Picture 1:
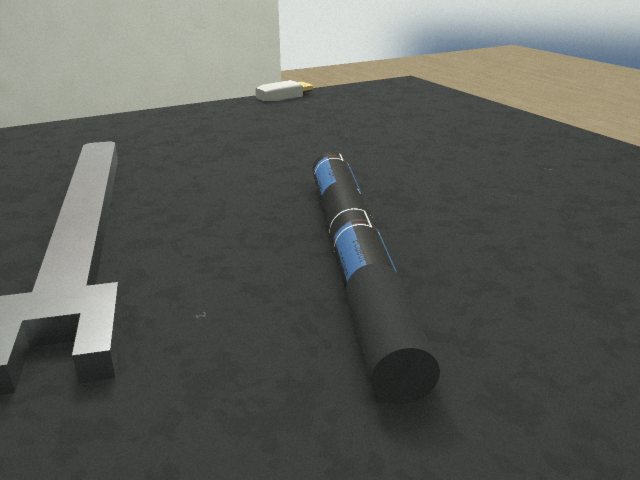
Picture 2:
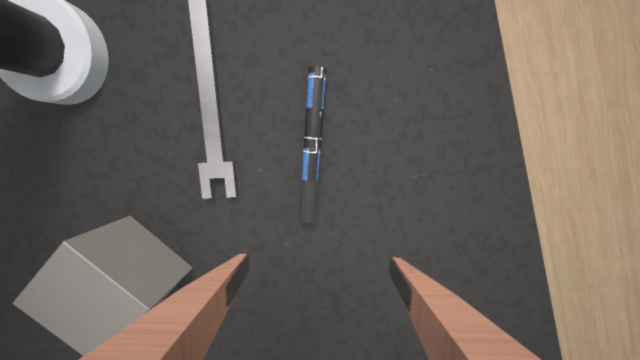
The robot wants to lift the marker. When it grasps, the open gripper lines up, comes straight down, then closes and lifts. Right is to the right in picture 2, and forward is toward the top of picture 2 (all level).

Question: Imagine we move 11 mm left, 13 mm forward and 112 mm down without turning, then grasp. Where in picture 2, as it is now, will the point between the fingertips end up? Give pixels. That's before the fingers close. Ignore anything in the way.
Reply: (309, 194)

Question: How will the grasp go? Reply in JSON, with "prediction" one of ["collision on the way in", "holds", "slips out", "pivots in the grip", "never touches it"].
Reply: {"prediction": "holds"}

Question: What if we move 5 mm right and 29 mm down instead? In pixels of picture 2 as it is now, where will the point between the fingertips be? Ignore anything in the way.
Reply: (328, 241)

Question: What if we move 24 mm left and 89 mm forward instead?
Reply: (267, 86)

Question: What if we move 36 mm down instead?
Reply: (319, 237)

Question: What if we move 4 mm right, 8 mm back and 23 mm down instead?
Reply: (326, 258)

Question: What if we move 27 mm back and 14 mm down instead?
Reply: (319, 294)

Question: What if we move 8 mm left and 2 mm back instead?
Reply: (304, 267)

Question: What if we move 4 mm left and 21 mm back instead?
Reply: (311, 299)
